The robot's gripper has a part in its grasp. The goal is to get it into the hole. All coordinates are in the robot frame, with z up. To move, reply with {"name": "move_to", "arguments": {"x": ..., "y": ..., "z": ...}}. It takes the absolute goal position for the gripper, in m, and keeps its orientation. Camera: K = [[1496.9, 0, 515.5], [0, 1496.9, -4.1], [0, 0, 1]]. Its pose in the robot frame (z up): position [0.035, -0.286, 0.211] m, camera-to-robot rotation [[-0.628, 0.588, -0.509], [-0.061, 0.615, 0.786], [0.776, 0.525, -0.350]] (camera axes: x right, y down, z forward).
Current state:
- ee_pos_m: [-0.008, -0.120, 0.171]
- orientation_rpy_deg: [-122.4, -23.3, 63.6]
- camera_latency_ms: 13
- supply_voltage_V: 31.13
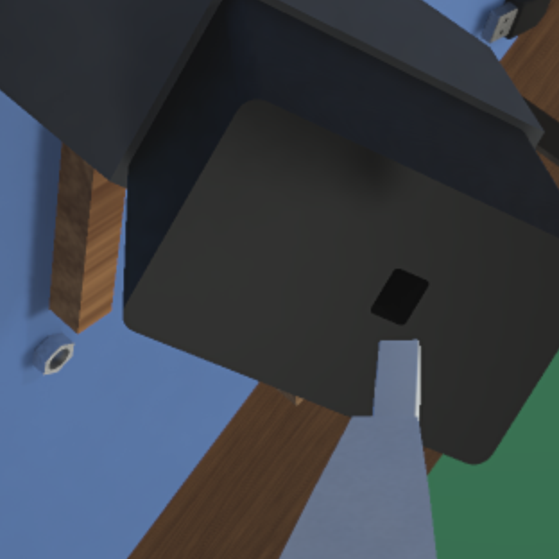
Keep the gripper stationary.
{"name": "move_to", "arguments": {"x": -0.008, "y": -0.120, "z": 0.171}}
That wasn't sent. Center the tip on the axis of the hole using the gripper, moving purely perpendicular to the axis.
{"name": "move_to", "arguments": {"x": -0.009, "y": -0.114, "z": 0.177}}
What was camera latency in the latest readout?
13 ms
